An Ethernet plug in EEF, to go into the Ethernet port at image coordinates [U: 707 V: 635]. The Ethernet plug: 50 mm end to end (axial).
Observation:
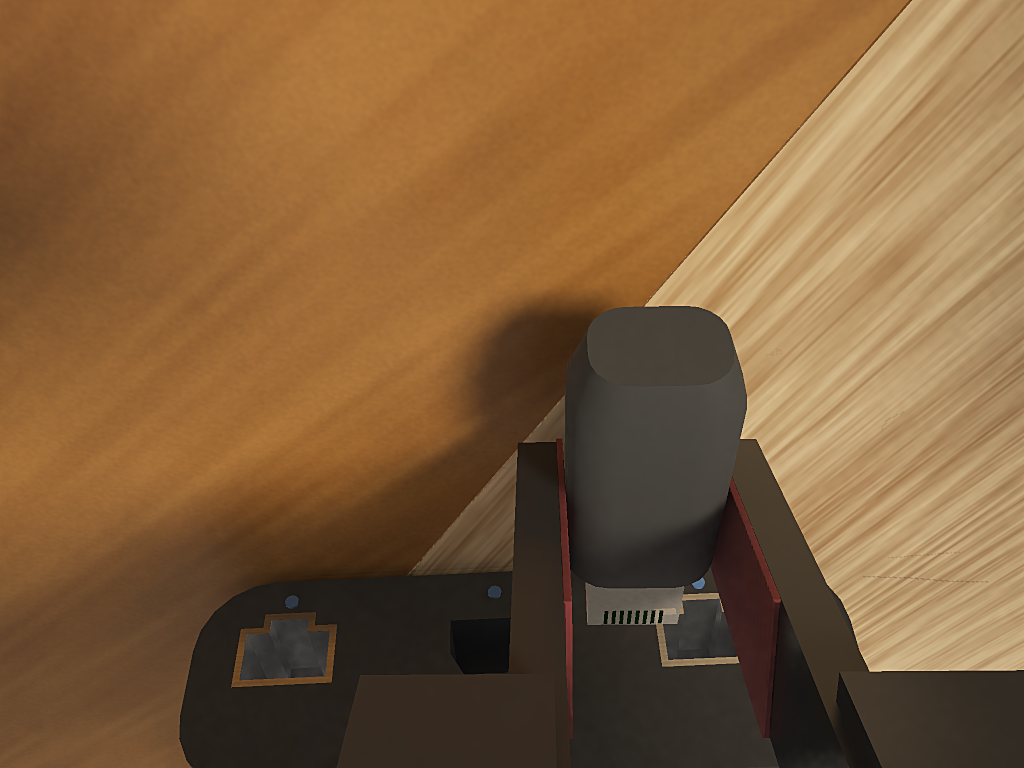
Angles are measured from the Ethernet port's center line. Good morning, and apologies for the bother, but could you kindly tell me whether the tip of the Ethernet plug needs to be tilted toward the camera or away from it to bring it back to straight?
Toward
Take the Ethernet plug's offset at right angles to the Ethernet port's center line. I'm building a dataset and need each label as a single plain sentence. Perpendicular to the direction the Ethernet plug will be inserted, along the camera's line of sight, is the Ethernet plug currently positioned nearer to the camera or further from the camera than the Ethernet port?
It is positioned nearer to the camera.
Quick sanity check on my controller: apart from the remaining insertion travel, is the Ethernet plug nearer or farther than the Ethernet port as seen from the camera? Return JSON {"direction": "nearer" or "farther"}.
{"direction": "nearer"}
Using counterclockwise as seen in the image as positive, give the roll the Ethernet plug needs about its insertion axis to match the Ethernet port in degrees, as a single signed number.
2
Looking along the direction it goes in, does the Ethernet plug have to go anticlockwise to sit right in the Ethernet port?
Yes
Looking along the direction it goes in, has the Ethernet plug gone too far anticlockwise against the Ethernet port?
No
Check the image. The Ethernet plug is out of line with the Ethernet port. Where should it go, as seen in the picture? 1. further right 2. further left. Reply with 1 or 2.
1
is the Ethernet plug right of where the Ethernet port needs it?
no
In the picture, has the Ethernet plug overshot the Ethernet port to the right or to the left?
It has overshot to the left.
